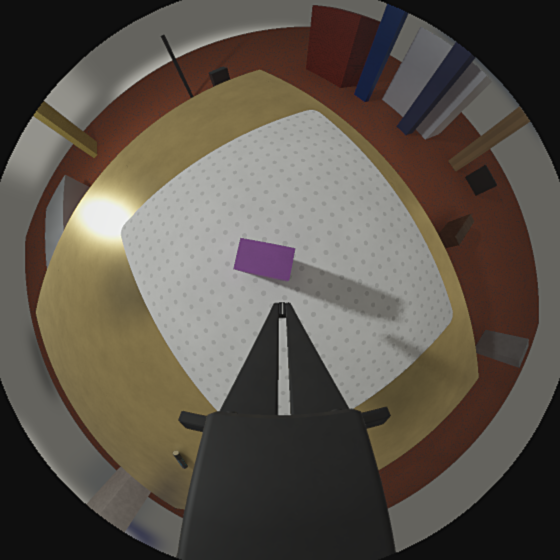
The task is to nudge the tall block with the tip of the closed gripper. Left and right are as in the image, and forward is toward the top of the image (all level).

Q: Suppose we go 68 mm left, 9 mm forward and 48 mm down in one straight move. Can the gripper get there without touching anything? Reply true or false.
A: true
